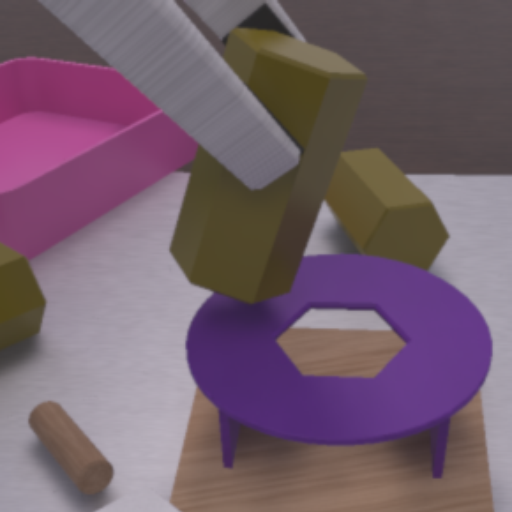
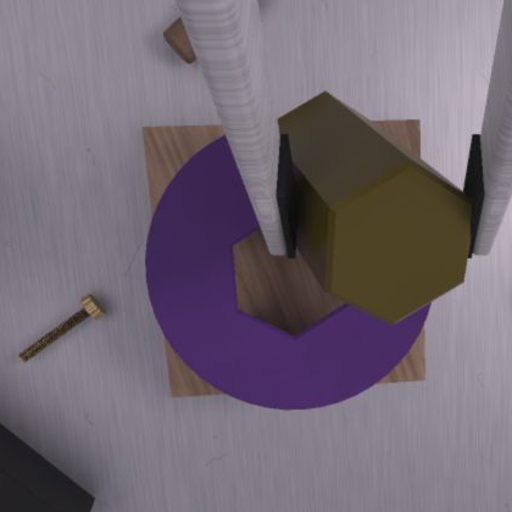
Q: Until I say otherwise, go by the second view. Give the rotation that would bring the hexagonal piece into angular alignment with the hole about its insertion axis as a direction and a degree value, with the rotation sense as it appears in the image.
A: anticlockwise 2.7 deg
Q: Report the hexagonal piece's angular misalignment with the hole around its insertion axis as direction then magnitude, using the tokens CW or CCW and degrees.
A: CW 2.7
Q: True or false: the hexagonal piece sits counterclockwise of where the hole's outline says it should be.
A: False.
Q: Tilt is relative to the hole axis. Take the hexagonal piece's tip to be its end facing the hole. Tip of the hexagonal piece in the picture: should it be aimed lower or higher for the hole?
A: lower
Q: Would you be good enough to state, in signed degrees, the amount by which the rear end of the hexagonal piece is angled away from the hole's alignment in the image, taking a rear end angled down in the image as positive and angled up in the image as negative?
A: +18.2°
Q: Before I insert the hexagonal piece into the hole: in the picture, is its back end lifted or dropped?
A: Dropped
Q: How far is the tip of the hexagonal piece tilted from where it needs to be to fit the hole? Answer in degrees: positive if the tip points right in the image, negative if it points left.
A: -12.2°
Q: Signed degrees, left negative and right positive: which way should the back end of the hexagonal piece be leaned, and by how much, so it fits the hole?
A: -12.2°
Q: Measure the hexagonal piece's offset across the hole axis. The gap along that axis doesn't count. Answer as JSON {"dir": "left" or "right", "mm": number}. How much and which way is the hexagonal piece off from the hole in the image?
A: {"dir": "right", "mm": 10}
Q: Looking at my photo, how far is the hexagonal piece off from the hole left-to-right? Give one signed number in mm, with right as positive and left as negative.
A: +10 mm
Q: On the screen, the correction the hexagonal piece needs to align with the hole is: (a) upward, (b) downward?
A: (b) downward
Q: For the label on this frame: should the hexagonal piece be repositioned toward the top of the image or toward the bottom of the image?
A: Bottom
